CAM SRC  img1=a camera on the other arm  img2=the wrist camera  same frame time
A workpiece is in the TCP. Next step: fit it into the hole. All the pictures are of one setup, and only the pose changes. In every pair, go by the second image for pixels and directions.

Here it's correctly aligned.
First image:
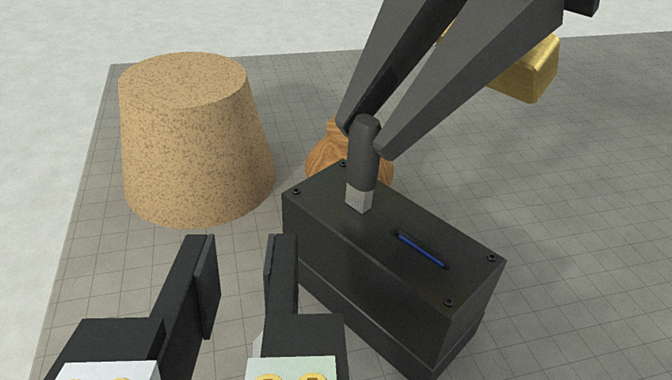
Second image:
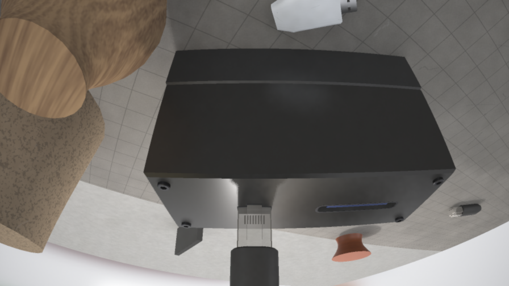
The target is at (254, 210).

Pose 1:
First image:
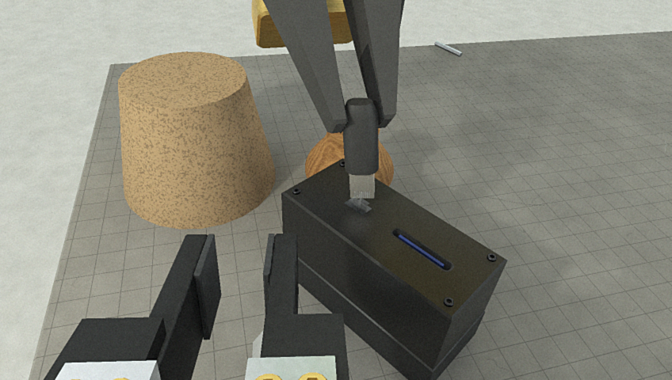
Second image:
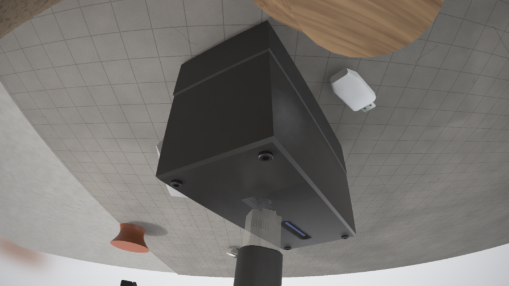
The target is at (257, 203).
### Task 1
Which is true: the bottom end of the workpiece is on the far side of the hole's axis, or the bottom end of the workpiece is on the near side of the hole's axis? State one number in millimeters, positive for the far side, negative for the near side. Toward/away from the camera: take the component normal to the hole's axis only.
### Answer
-1.4

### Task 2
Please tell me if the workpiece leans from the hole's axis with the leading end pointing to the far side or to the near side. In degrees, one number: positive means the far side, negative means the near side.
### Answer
+7

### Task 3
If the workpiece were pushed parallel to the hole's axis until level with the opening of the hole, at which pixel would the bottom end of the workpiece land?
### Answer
(263, 202)

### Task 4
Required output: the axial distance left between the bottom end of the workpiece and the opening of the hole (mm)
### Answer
5.7 mm

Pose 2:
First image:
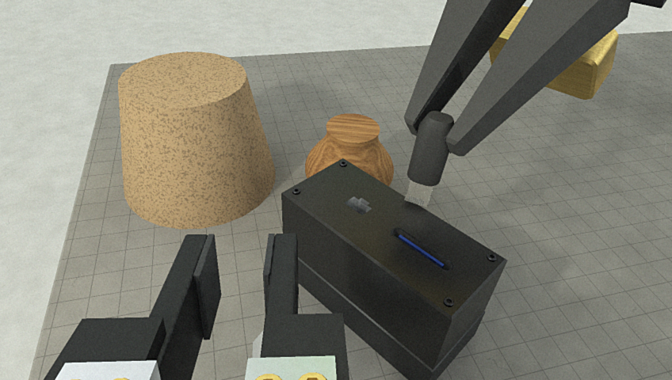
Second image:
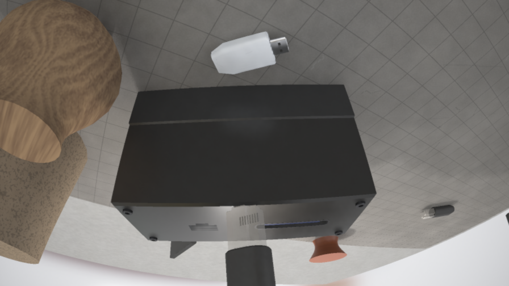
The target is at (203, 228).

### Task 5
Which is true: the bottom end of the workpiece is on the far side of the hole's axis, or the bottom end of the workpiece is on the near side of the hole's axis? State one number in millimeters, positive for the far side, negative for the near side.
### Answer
-25.3

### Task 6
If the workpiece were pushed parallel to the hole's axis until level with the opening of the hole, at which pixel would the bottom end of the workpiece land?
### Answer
(244, 205)

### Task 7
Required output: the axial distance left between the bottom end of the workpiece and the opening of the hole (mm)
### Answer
2.2 mm
